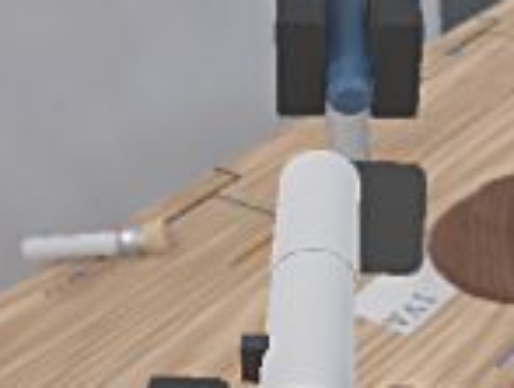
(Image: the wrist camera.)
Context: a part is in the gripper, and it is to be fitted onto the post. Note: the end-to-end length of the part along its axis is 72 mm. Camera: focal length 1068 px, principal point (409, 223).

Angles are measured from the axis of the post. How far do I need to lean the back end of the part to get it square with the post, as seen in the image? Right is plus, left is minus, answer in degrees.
2°

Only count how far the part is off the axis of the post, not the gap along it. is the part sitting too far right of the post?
no
